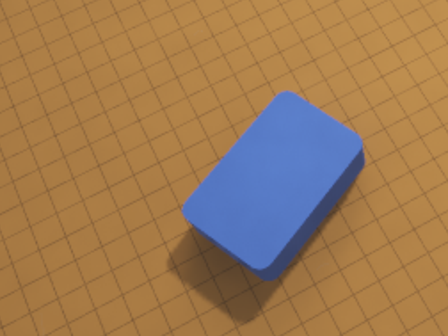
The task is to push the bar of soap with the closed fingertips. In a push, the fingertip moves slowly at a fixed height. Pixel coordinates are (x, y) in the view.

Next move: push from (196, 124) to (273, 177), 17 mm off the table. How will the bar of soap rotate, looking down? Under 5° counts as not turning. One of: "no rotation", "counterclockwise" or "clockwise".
no rotation
